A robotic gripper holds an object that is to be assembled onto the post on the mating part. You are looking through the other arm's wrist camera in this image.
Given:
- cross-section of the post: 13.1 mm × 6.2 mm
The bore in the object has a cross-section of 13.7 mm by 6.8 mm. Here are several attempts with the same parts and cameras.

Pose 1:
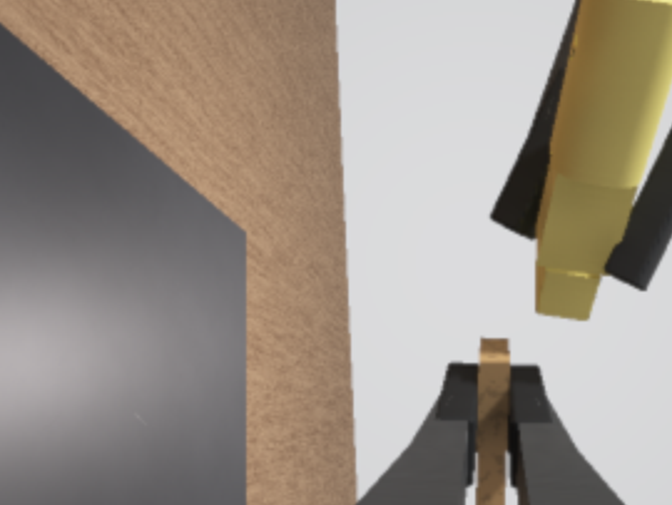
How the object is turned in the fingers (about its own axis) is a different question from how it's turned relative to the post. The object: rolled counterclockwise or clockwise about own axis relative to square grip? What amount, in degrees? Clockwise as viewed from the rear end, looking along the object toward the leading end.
29.6 degrees counterclockwise
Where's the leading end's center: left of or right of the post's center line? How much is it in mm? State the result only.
13 mm right
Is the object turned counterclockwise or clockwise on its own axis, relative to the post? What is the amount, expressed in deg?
0.7 degrees clockwise
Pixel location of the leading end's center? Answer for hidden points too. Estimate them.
[560, 292]

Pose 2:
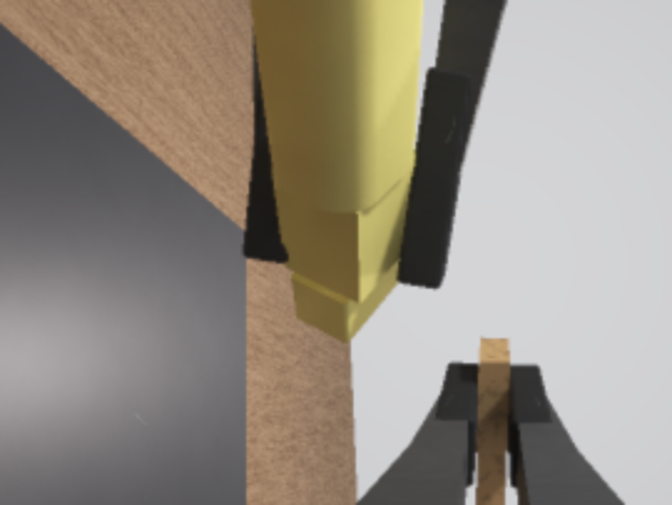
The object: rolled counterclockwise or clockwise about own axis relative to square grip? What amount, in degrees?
20.2 degrees clockwise
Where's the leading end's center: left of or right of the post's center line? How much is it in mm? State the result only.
28 mm left
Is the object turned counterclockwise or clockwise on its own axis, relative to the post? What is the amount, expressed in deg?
22.9 degrees clockwise
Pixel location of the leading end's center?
[350, 298]

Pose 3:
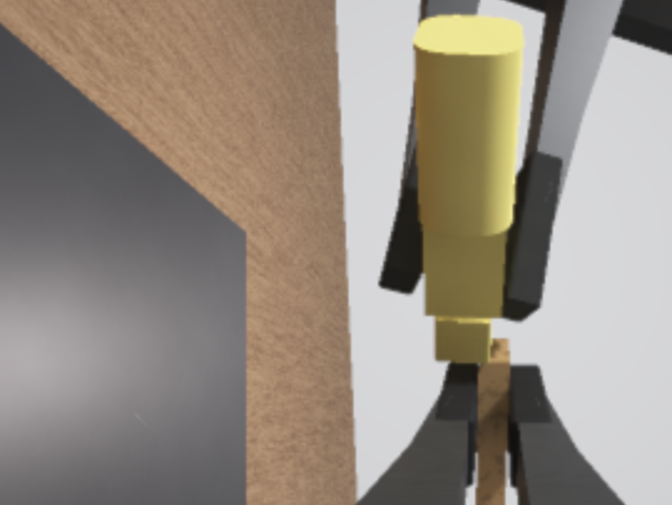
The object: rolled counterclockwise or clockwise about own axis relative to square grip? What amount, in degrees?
1.7 degrees clockwise
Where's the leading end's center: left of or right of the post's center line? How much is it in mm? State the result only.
6 mm left
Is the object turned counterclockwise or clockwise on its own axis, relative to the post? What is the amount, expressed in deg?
0.5 degrees clockwise
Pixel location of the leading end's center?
[464, 333]

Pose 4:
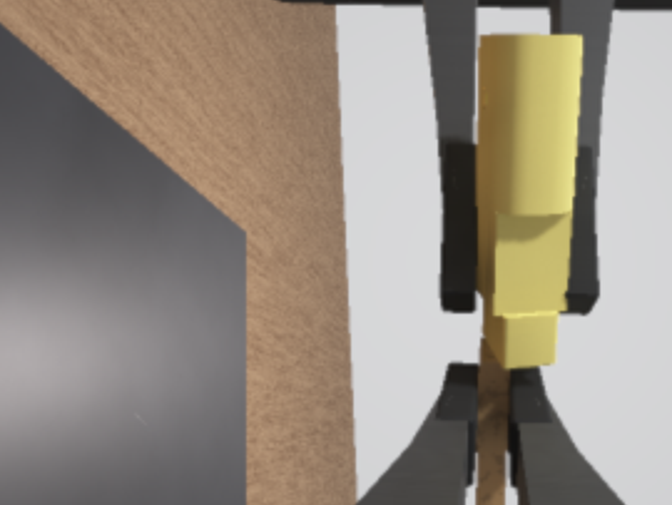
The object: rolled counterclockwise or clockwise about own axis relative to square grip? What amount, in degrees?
13.5 degrees counterclockwise
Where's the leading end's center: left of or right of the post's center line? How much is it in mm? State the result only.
5 mm right
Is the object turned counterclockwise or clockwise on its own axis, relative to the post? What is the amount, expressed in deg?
15.1 degrees counterclockwise
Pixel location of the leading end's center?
[517, 348]

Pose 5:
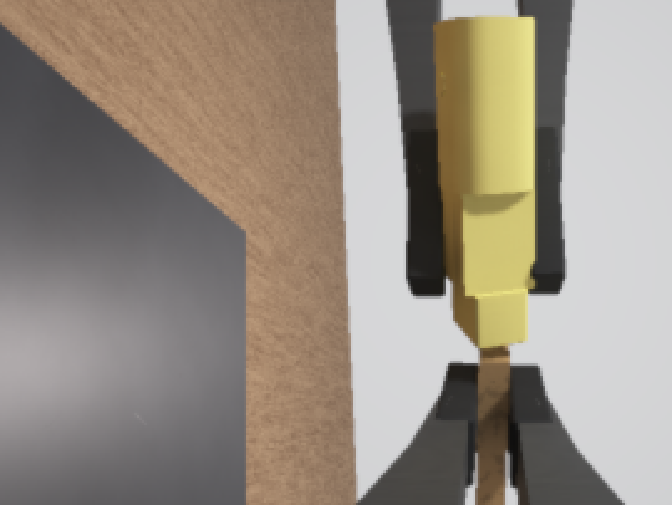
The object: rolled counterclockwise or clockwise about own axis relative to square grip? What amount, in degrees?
18.3 degrees counterclockwise
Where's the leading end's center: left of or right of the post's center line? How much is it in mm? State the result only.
1 mm left
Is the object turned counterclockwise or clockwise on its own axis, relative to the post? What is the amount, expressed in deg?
19.9 degrees counterclockwise
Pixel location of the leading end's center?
[488, 330]

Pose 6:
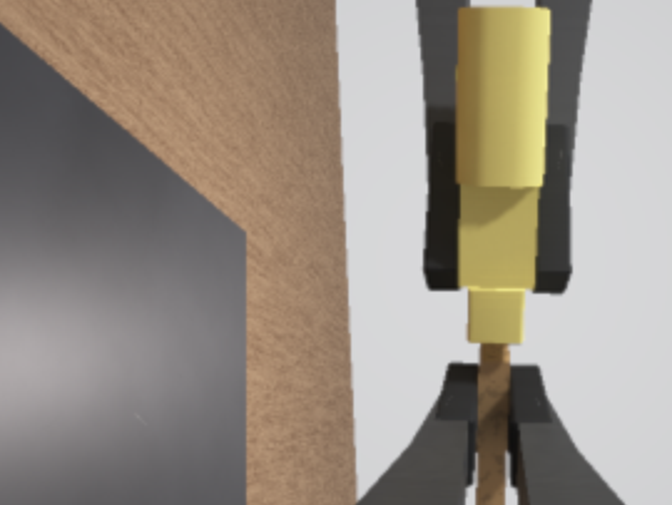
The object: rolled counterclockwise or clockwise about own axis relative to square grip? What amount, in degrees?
0.0 degrees
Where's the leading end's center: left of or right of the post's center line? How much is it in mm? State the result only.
0 mm
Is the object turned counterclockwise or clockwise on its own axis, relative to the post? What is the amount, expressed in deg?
0.0 degrees
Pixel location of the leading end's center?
[495, 328]

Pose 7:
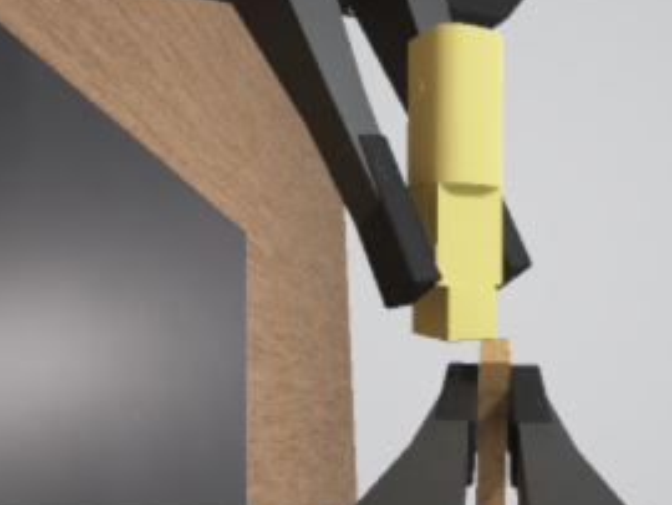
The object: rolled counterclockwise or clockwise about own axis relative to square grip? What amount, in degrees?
11.8 degrees clockwise
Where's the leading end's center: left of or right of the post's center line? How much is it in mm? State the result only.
9 mm left
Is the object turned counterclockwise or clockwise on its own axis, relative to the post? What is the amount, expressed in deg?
30.8 degrees counterclockwise
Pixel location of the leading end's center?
[451, 336]

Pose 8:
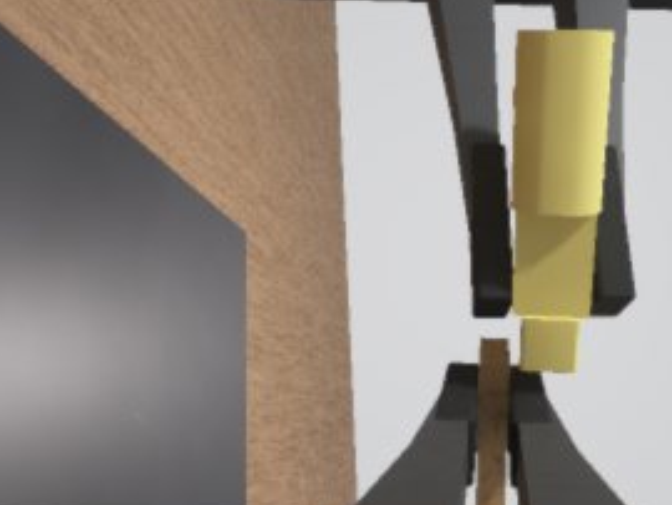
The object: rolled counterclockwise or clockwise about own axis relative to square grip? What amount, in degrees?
9.9 degrees clockwise
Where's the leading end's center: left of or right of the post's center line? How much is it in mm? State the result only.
11 mm right
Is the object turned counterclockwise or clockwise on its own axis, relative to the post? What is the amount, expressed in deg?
2.9 degrees clockwise
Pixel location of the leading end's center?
[546, 353]
